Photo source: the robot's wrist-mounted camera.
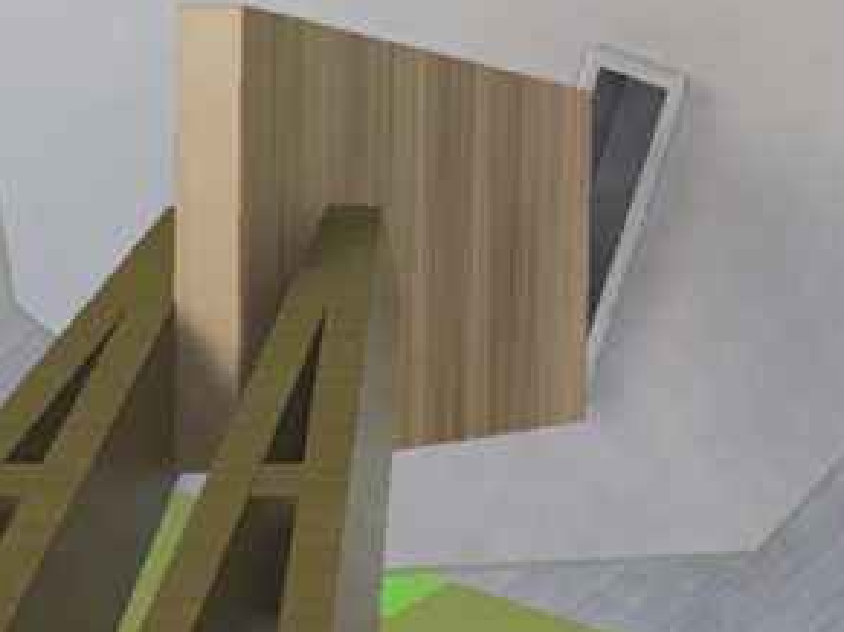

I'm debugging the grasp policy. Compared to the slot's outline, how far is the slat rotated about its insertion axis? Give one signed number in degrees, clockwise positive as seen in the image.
-20°
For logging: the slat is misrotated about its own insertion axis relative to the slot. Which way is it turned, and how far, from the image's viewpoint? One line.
counterclockwise 20 degrees
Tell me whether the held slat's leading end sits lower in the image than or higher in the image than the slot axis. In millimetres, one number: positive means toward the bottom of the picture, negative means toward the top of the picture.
0.0
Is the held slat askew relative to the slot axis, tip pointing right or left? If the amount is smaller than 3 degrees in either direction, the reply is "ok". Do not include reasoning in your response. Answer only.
Right
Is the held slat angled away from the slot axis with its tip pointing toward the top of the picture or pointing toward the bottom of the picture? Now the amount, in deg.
11 degrees down
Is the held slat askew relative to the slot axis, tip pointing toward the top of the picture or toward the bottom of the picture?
Down
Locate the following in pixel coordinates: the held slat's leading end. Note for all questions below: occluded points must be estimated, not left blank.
[564, 256]
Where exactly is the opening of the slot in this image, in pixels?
[584, 235]
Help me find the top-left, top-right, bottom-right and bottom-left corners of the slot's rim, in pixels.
[600, 65], [669, 89], [568, 399], [502, 377]
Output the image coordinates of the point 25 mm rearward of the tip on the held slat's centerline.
[447, 250]
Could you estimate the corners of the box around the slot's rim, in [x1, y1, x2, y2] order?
[502, 65, 669, 399]
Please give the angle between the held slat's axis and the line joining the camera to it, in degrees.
22
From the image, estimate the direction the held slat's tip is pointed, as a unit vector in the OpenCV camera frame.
[0.19, -0.02, 0.98]
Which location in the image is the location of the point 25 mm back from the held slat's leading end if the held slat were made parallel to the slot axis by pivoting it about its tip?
[507, 313]
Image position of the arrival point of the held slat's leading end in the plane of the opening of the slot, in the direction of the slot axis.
[584, 235]
